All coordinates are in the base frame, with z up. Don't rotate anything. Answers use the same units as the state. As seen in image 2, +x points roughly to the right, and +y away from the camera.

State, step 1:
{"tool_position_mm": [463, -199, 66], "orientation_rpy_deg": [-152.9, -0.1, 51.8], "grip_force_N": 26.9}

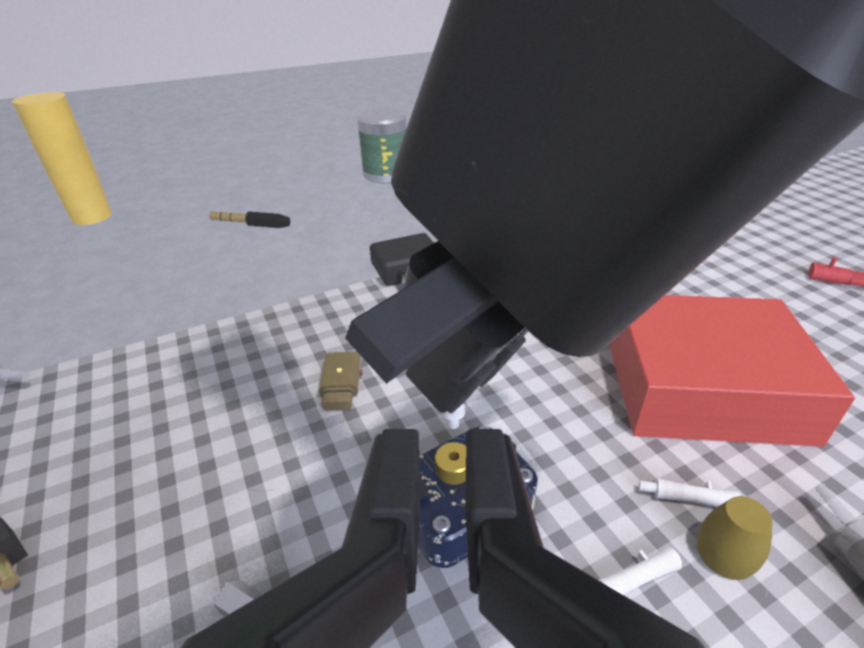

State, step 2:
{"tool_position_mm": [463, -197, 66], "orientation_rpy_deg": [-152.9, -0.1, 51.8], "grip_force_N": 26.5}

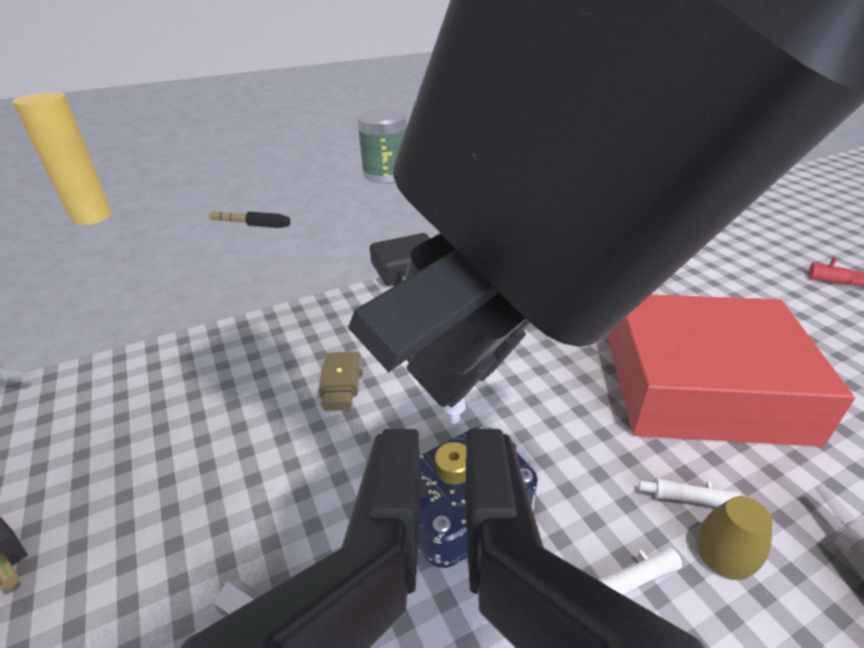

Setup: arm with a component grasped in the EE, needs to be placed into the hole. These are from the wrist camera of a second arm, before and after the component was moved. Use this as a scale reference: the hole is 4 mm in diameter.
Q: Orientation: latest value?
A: [-152.9, -0.1, 51.8]
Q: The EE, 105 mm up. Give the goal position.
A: [463, -197, 171]
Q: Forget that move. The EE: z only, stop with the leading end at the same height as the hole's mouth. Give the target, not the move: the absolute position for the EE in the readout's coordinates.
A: [463, -197, 47]
